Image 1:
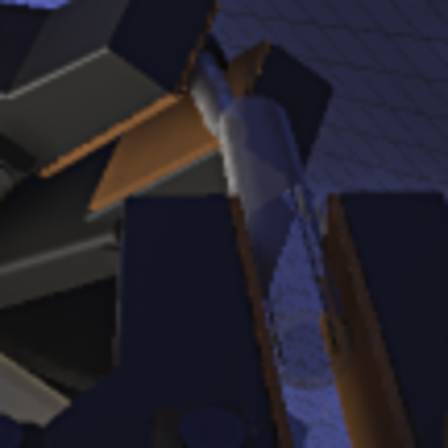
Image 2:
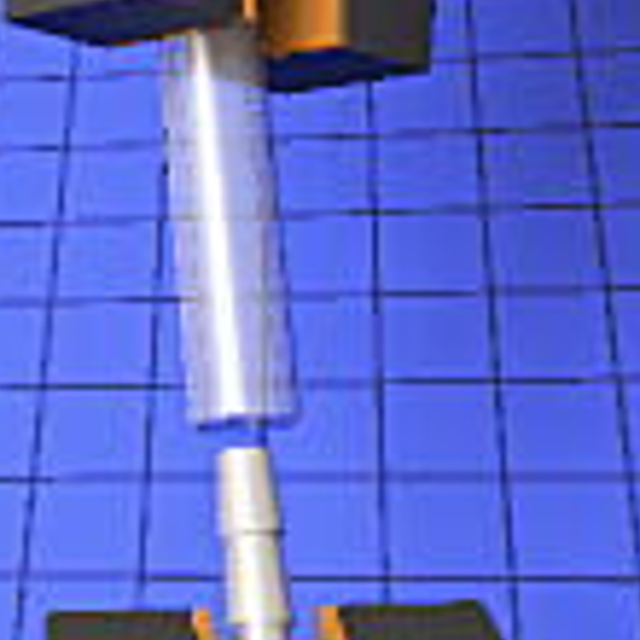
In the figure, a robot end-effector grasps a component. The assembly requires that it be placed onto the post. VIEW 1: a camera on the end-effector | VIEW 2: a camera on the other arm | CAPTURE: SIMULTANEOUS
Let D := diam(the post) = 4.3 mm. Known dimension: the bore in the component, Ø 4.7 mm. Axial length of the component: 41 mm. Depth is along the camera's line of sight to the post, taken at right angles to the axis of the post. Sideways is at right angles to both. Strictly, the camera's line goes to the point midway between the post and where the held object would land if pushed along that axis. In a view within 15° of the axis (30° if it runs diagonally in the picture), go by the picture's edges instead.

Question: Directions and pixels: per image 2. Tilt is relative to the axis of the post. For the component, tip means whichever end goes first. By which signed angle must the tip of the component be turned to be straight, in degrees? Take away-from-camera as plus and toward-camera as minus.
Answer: -7°
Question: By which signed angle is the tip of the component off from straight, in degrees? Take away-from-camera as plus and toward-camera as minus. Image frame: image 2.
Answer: +7°
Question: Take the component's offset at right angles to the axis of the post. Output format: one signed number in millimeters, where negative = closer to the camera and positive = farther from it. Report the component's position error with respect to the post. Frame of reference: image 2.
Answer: 2.2
